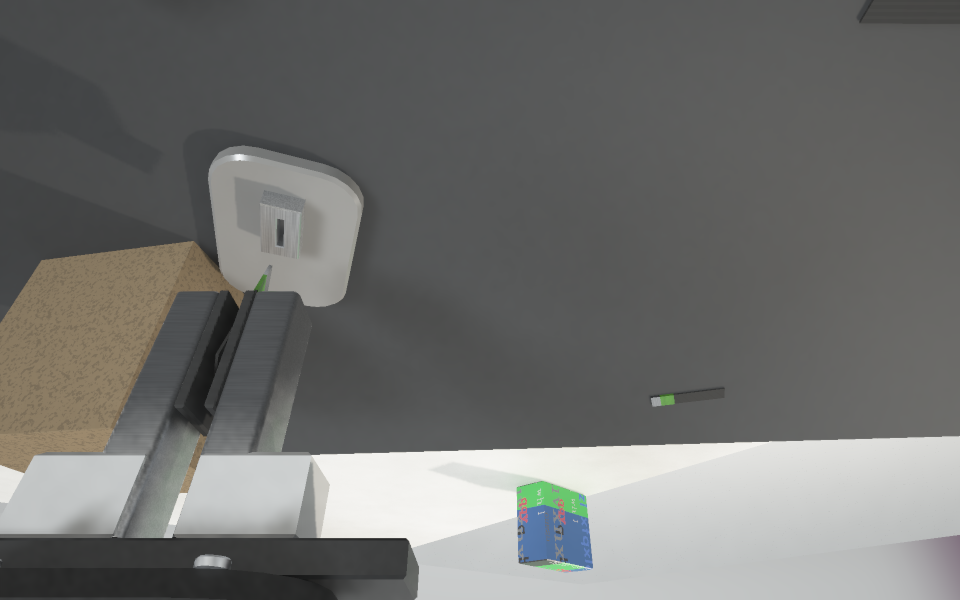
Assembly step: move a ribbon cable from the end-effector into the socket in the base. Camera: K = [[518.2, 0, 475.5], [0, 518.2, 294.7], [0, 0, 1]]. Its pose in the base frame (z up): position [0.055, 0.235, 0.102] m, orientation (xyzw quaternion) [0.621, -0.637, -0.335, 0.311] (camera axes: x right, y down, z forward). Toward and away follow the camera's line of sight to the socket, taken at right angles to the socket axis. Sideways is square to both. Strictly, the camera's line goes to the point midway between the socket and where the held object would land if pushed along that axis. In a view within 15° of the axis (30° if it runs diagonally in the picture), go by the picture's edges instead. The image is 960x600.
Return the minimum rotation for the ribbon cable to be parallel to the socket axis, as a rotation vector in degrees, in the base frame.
[1, -15, 0]

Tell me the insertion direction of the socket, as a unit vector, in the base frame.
[0.00, 0.00, -1.00]

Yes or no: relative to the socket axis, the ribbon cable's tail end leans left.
Yes

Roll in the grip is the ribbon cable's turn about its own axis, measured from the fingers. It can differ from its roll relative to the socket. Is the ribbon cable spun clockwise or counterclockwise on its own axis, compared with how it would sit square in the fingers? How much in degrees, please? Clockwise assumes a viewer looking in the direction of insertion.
Clockwise, 22 degrees

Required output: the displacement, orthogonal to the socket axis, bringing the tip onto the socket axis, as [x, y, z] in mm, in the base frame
[5.4, -2.3, 0.0]

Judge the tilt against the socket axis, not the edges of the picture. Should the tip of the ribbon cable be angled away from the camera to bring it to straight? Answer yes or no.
no

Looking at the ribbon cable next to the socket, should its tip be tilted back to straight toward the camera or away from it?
Its tip should be tilted back toward the camera.

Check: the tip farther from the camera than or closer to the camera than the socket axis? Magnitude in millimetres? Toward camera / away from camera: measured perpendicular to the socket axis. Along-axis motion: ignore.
Farther, 5.9 mm

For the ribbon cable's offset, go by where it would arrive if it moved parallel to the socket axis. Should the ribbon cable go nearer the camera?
Yes

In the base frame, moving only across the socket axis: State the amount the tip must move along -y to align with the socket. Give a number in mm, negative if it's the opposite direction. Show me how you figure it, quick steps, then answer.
Move right ≈ -0.7 mm, along [-0.49, -0.87, 0.00]
Move farther from the camera ≈ -5.9 mm, along [-0.87, 0.49, 0.00]
y: -0.7 × -0.87 + -5.9 × 0.49 = -2.3 mm
Answer: 2.3

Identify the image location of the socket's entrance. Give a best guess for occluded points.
[279, 233]

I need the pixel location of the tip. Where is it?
[268, 279]

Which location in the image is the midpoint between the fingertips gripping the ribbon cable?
[248, 307]

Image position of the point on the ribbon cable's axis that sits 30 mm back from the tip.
[218, 364]

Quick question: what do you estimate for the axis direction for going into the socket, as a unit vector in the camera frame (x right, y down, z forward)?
[0.02, -0.81, 0.58]

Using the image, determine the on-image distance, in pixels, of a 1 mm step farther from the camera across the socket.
2.3

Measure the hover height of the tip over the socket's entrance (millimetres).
11.1 mm

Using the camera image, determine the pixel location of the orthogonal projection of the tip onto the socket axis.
[269, 266]

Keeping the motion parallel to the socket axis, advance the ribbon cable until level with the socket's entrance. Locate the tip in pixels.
[278, 247]
